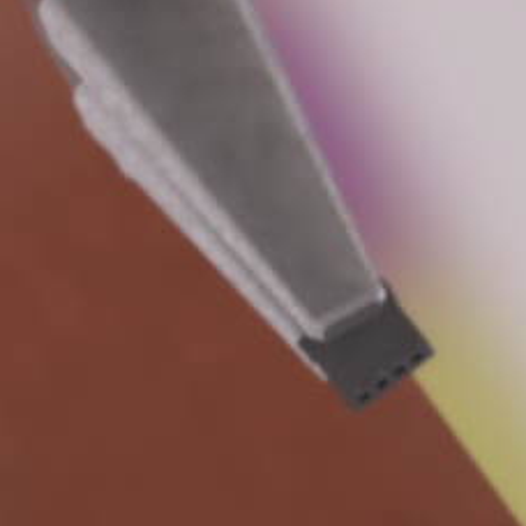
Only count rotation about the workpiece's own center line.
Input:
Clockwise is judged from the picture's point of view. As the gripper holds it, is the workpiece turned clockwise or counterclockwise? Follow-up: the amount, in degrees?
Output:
12.4° counterclockwise
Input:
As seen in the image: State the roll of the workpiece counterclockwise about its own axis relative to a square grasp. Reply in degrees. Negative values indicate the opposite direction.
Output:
12.4
